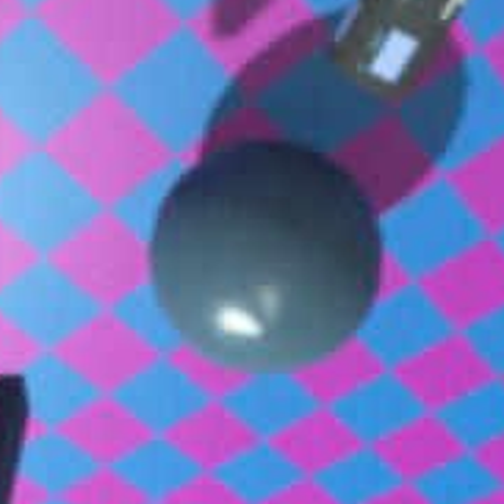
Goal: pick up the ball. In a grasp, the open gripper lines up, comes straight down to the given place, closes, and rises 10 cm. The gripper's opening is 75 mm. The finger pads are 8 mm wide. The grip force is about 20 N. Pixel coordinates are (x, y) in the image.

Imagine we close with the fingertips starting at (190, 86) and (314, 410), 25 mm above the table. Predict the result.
It's held firmly, and lifts cleanly.
